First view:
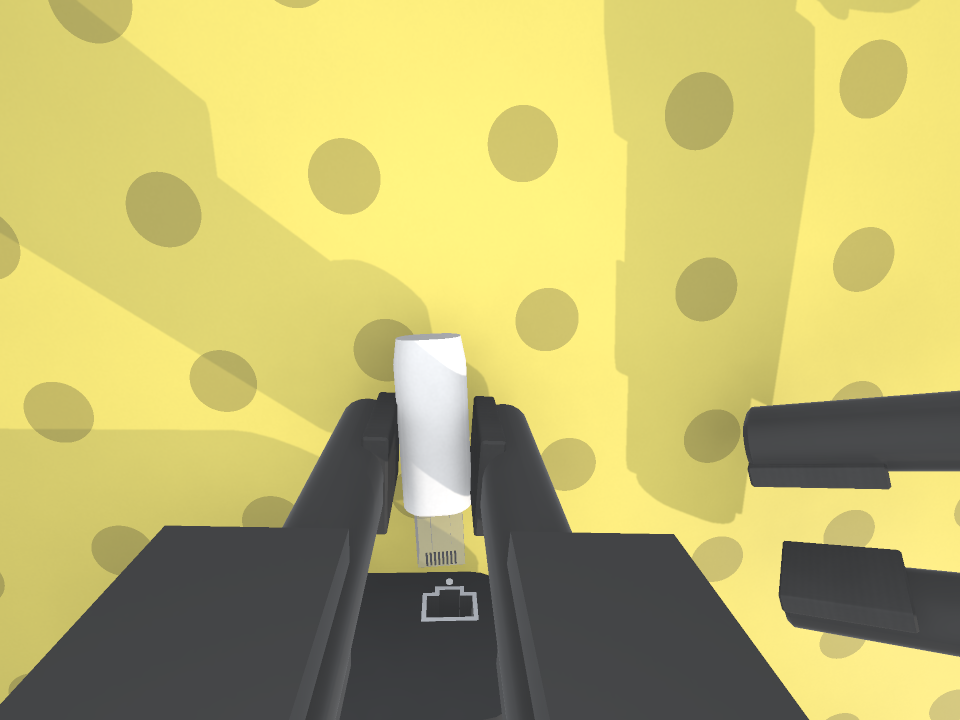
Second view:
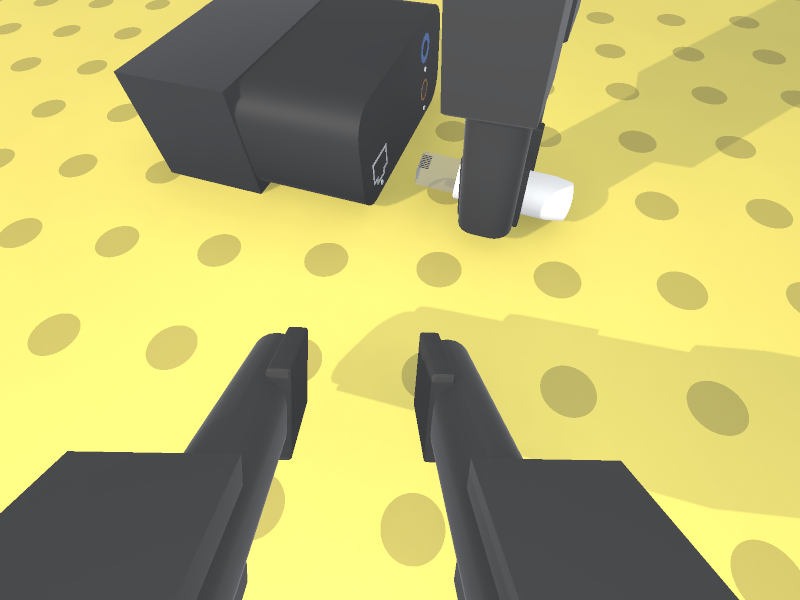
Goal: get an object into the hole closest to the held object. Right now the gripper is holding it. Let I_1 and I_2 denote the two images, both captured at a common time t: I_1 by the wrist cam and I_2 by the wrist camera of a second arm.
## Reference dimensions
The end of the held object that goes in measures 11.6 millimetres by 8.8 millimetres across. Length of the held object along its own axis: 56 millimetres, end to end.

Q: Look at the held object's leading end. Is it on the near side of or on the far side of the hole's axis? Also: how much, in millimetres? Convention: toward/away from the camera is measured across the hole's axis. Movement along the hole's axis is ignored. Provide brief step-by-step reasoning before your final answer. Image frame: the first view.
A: The first view: tip at [441, 558], hole at [449, 606]
The second view: tip at [419, 167], hole at [380, 164]
Let g be the gap along the axis, d the offset away from the first view's camera, and s the offset to the right in the first view
s ≈ -2.3 mm
In the first view it looks 10.6 mm out along the axis: 0.73 g + 0.69 d + 0.01 s = 10.6
In the second view it looks -1.8 mm across the axis (down is positive): 0.78 d + 0.63 s = -1.8
Solving: g = 15.0 mm, d = -0.5 mm
Answer: 0.5 mm to the near side
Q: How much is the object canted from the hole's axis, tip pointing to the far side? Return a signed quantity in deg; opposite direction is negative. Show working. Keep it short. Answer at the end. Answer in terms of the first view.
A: If it were straight, the object would be seen about 51° from end-on
It's seen about 57° from end-on
Its tail end leans 57 - 51 = 6° to the far side, so its tip points to the near side
Answer: -6
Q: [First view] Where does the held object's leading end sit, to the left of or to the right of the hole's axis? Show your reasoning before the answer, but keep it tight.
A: Tip at [441, 558], hole at [449, 606]
Gap along the axis ≈ 15.1 mm
Pushed straight in, it lands at [440, 607]
Its miss has a component of 8.8 px left
Scale that way ≈ 3.82 px/mm
Offset = 8.8 / 3.82 = 2.3 mm
Answer: Left
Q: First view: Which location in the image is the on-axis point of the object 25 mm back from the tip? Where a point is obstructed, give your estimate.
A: [436, 465]
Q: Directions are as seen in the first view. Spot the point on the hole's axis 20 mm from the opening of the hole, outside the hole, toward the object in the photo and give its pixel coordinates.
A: [451, 540]
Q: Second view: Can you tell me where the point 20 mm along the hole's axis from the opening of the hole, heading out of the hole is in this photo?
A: [429, 174]
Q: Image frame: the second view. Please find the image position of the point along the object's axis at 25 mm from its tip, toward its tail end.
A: [483, 182]
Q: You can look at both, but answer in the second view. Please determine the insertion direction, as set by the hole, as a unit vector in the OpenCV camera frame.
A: [-0.94, -0.26, 0.21]
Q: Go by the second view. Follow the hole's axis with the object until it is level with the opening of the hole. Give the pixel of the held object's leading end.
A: [382, 159]
